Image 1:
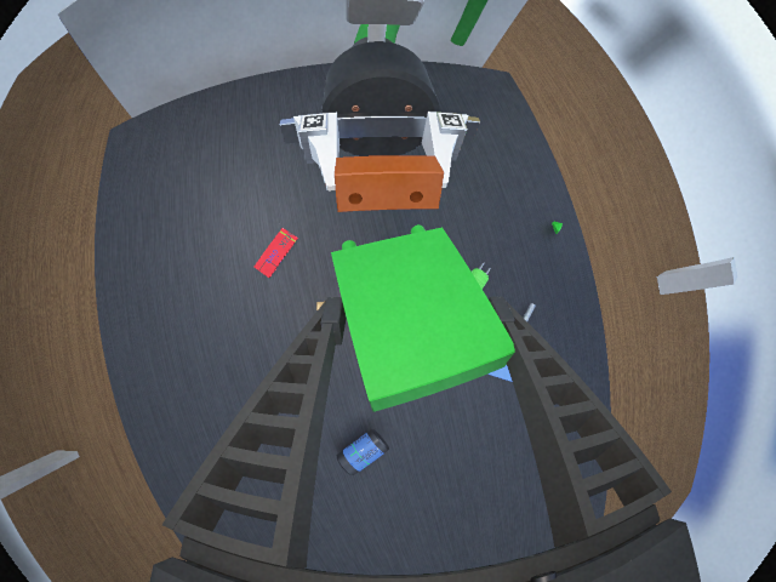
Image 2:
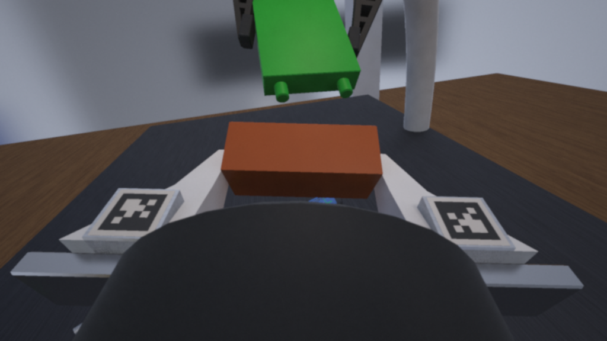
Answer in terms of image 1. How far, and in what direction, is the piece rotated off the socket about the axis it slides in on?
3.8 degrees counterclockwise

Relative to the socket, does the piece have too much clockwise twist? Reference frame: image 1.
No.

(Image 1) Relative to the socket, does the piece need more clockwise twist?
Yes.

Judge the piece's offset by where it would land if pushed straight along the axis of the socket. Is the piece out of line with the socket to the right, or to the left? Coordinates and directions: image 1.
left

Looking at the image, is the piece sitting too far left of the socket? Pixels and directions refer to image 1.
Yes

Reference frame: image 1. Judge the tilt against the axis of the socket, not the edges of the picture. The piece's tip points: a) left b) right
a

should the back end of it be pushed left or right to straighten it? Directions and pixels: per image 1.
left

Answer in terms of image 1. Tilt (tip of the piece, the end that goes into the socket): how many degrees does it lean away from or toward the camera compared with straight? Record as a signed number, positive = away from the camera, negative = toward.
-1.7°

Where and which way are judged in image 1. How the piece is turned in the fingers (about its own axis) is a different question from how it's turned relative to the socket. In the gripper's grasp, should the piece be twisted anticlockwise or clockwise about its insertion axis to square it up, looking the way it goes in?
Clockwise

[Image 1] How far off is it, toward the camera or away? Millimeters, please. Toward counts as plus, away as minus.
-1.9 mm
